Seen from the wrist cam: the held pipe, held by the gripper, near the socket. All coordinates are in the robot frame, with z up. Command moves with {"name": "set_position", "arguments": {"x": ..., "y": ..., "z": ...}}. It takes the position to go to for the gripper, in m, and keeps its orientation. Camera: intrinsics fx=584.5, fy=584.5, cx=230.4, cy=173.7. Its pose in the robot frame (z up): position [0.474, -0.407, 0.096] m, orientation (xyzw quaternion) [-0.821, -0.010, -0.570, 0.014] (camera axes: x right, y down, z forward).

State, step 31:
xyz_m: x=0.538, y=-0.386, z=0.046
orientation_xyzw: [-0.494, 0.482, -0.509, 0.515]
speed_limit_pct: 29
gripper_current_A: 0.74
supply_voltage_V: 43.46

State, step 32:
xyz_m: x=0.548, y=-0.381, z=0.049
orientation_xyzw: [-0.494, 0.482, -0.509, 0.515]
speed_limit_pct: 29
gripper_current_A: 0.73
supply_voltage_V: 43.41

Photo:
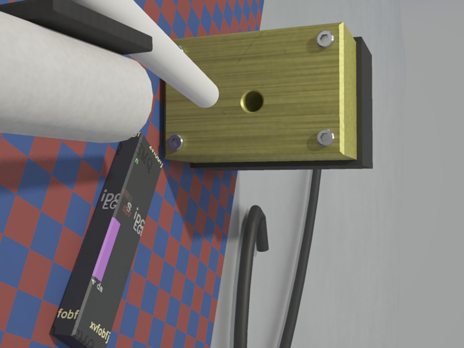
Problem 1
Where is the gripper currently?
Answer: x=0.548, y=-0.381, z=0.049
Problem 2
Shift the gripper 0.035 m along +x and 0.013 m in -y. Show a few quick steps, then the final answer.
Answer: Now at x=0.548, y=-0.381, z=0.049
Move by x=0.035, y=-0.013, z=0.000
x: 0.548 + 0.035 = 0.583
y: -0.381 - 0.013 = -0.394
z: 0.049 + 0.000 = 0.049
Final answer: {"name": "set_position", "arguments": {"x": 0.583, "y": -0.394, "z": 0.049}}
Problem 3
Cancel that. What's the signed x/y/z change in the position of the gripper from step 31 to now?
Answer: x=0.010, y=0.005, z=0.003
